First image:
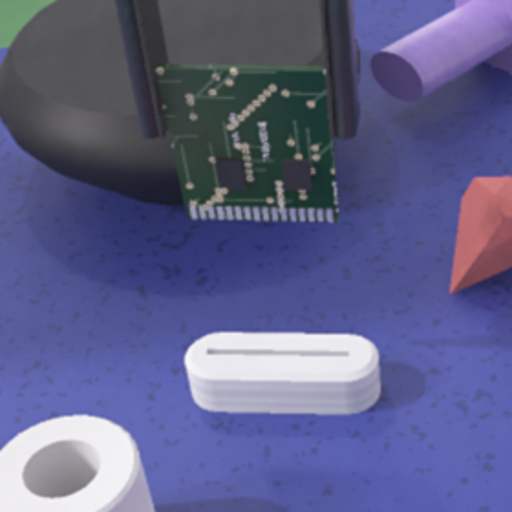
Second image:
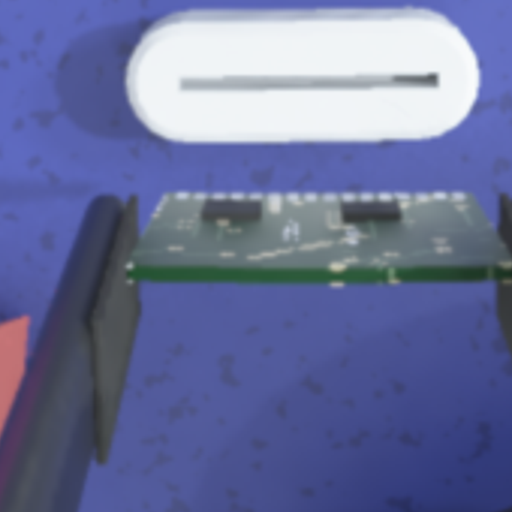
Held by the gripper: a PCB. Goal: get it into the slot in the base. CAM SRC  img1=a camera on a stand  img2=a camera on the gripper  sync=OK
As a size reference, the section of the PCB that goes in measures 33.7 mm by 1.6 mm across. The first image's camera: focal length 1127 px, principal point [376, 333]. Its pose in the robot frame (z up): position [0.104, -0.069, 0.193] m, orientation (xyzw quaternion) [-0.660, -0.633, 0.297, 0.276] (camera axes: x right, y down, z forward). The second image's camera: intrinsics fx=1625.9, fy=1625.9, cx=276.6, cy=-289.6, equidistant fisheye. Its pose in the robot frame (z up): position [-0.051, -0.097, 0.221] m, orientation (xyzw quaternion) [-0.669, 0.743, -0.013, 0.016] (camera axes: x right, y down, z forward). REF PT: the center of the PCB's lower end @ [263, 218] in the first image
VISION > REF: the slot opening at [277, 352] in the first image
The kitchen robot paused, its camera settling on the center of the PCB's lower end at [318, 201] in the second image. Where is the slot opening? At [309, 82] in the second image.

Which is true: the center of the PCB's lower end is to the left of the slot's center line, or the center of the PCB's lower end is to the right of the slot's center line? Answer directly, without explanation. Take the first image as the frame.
Right

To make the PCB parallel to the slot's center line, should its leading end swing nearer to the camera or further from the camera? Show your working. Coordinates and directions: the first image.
If it were straight, the PCB would be seen about 54° from end-on
It's seen about 49° from end-on
Its tail end leans 54 - 49 = 5° nearer to the camera, so its leading end points further from the camera
Final answer: Nearer

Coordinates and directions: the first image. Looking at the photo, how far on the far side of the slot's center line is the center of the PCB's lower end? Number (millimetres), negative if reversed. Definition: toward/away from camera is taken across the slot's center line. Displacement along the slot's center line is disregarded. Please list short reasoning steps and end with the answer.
Leading end at [263, 218], slot at [277, 352]
Gap along the axis ≈ 33.9 mm
Pushed straight in, it lands at [279, 332]
Its miss has a component of 19.4 px further from the camera
Scale that way ≈ 2.82 px/mm
Offset = 19.4 / 2.82 = 6.9 mm
Final answer: 6.9
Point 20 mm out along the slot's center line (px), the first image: [268, 287]
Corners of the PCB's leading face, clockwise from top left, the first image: [189, 214], [339, 218], [339, 223], [187, 219]
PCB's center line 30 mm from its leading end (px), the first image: [247, 107]
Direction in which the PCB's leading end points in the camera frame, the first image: [0.04, 0.67, 0.74]
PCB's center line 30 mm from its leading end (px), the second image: [320, 254]
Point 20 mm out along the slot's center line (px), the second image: [311, 114]
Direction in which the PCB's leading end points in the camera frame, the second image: [0.02, 0.13, 0.99]
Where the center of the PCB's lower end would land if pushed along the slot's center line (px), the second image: [313, 134]
